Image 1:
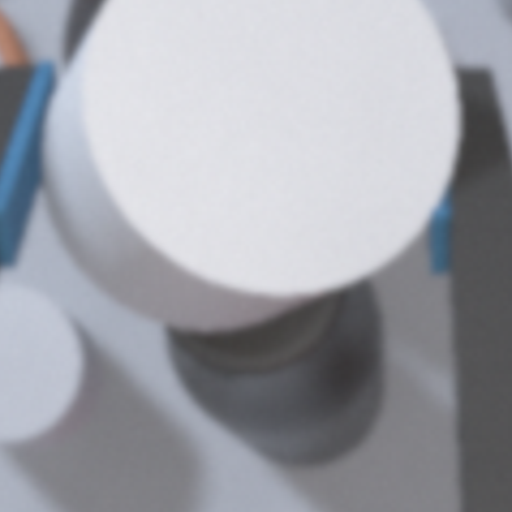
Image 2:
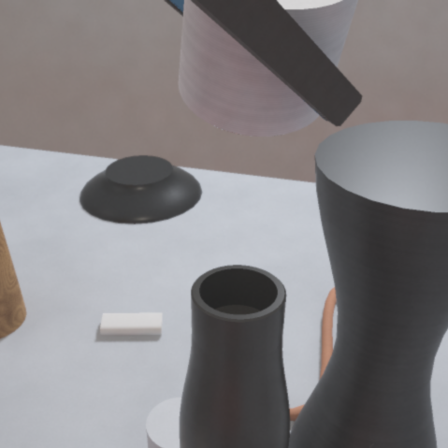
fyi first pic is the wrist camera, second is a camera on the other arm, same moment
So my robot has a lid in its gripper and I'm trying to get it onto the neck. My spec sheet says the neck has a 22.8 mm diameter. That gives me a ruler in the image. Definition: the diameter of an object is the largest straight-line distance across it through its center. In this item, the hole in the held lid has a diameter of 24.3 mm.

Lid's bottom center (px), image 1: (201, 167)
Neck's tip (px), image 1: (247, 277)
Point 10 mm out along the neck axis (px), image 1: (239, 262)
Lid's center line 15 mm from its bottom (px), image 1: (244, 129)
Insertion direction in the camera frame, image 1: [0.00, 0.32, 0.95]
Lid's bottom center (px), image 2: (252, 88)
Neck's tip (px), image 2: (238, 290)
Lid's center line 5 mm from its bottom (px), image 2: (256, 65)
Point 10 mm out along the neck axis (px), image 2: (239, 255)
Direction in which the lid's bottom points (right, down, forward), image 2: [-0.04, 0.59, 0.81]
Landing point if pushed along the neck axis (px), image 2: (244, 289)
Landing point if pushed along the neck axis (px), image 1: (247, 263)
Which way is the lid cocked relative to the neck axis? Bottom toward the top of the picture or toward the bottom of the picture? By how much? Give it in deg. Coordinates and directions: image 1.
1° up
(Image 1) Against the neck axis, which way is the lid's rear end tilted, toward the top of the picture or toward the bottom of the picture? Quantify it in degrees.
1° down
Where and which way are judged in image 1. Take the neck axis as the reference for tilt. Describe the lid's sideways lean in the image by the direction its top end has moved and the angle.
Right, 19°
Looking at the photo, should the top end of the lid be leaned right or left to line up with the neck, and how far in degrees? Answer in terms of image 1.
Left, 19°
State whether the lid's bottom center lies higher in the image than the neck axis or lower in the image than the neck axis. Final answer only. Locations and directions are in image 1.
Higher
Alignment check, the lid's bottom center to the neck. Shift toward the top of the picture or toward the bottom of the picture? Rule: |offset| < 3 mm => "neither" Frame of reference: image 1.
neither
